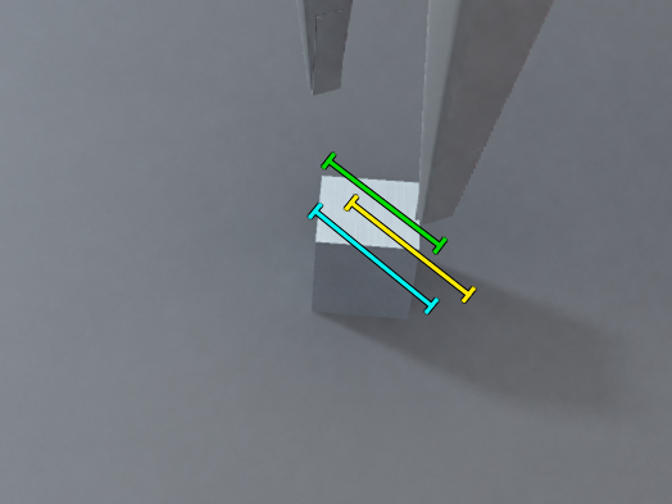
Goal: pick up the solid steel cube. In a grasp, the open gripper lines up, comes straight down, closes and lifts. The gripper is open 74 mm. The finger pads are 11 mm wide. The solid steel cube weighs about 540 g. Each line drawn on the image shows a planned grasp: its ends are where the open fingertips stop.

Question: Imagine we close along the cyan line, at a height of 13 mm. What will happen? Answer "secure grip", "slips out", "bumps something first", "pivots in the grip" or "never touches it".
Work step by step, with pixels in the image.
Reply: Open fingertips: (315, 211) and (431, 305)
Way in: clear.
The fingers overlap it by 28 mm from their tips.
Width at the pads: 57 mm
Once gripped, the pads press on it head-on.
Weight: about 540 g
Center of mass: (364, 247), 4 mm horizontally from the middle of where it's gripped
The pads can hold that.
Answer: secure grip
